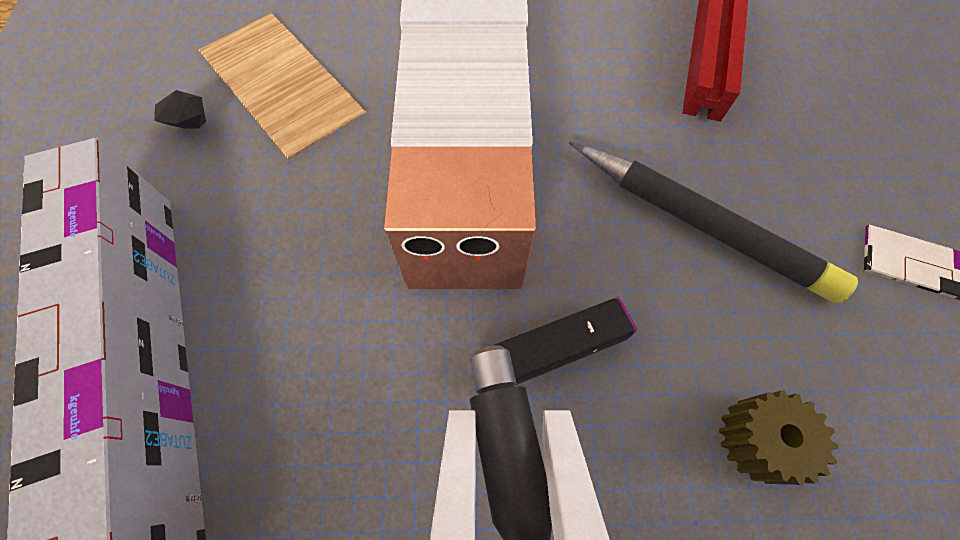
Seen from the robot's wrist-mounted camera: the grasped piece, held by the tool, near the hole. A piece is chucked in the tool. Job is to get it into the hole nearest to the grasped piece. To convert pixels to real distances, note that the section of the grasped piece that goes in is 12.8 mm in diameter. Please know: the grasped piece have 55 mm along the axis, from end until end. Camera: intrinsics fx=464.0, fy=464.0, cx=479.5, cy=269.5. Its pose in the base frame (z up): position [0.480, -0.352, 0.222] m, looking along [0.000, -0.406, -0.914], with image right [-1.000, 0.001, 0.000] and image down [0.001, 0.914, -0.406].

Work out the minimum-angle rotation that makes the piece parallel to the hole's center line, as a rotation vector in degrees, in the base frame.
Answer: [-1, 0, -11]
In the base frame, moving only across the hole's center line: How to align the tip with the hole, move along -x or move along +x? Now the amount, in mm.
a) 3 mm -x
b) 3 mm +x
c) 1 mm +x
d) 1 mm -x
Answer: b
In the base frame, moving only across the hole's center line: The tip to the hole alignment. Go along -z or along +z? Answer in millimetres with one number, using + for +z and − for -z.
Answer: -4
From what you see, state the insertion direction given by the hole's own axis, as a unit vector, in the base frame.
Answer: [0.00, -1.00, 0.00]
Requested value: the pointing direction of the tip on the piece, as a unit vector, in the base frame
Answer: [0.20, -0.98, -0.01]
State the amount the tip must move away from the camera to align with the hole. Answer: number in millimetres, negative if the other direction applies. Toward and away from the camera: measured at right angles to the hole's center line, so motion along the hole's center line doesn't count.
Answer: +4
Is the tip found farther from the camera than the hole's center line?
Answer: No
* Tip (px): (488, 350)
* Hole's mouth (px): (477, 246)
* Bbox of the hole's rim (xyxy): [459, 237, 496, 254]
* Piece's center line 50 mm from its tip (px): (525, 525)
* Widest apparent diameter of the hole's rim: 37 px
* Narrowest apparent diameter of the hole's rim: 17 px
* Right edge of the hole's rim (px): (496, 246)
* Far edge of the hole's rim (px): (478, 254)
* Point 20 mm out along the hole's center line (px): (477, 298)
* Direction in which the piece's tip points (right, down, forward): [-0.20, -0.89, 0.41]
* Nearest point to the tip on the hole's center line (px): (477, 352)
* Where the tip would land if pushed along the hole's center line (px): (487, 241)
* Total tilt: 11 deg
